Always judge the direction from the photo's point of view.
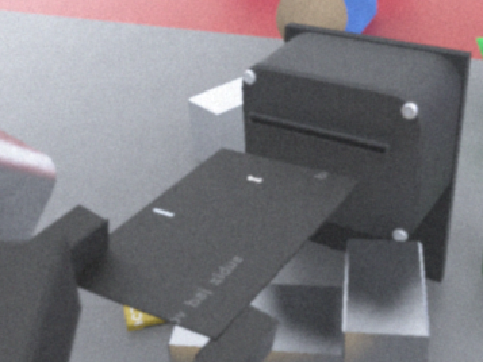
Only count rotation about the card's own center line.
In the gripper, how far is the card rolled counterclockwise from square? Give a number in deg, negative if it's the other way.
14
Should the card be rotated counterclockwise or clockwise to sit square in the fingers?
Clockwise
